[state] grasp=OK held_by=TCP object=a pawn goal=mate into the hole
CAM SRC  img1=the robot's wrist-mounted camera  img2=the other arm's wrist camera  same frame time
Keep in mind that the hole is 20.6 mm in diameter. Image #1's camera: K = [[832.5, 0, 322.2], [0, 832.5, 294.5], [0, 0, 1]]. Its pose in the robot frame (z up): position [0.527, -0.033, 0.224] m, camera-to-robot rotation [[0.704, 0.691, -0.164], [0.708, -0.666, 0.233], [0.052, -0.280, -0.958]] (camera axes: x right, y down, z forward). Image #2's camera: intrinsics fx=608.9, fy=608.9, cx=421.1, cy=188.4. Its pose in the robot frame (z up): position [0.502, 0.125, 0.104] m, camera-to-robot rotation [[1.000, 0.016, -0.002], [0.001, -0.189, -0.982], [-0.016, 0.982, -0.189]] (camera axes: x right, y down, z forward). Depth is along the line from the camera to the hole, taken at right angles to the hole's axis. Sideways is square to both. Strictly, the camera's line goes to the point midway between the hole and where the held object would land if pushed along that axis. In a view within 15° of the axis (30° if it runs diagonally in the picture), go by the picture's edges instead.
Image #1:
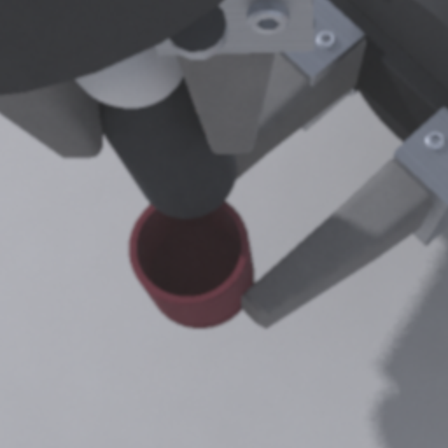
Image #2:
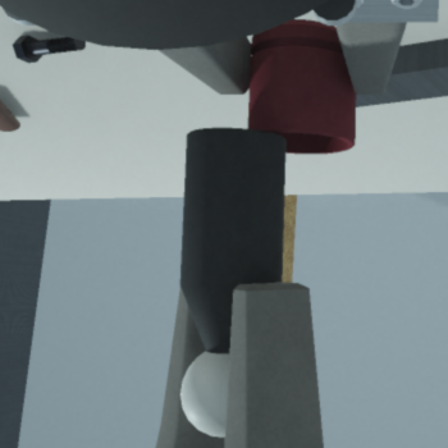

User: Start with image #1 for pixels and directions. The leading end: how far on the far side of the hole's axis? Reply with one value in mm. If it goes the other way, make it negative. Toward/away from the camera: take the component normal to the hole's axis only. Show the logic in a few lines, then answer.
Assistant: Image #1: leading end at x=188, y=172, hole at x=189, y=246
Image #2: leading end at x=237, y=136, hole at x=302, y=144
Let g be the gap along the axis, d the offset away from image #1's camera, and s the offset to the right in image #1
s ≈ 4.7 mm
In image #1 it looks 13.8 mm out along the axis: 0.32 g + 0.95 d - 0.04 s = 13.8
In image #2 it looks -1.0 mm out along the axis: 0.98 g - 0.05 d - 0.21 s = -1.0
Solving: g = 0.7 mm, d = 14.5 mm
=> 14.5
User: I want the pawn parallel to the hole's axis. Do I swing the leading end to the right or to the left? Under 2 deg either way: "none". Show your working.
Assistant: Leading end at x=188, y=172
30 mm back along its center line: x=157, y=107
If it were straight, that would be at x=165, y=102
The difference has a component of 9.5 px to the left
At about 6.1 px/mm, that's 9.5 / 6.1 = 1.6 mm
Its back end leans asin(1.6 / 30) = 3° that way, so its leading end points to the right
=> Left
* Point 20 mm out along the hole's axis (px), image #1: x=174, y=211
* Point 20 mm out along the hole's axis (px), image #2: x=299, y=233
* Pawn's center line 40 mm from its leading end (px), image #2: x=230, y=332
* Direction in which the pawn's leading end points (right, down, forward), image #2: [0.01, -1.00, 0.09]
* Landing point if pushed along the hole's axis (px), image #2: x=237, y=133
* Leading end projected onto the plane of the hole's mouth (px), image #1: x=188, y=173
